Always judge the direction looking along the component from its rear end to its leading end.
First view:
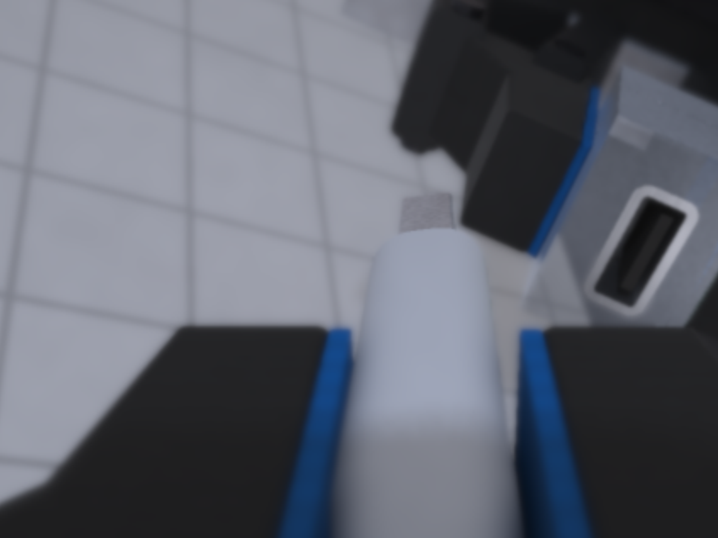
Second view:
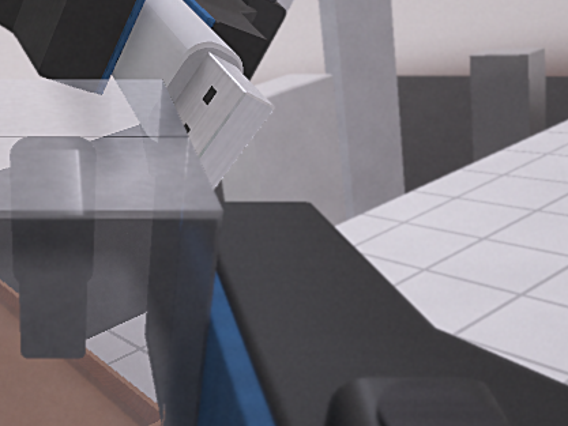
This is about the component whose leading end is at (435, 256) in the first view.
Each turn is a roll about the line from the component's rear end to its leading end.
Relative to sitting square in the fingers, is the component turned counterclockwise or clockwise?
counterclockwise

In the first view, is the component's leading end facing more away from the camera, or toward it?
away

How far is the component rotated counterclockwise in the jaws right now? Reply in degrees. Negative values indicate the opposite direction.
+8
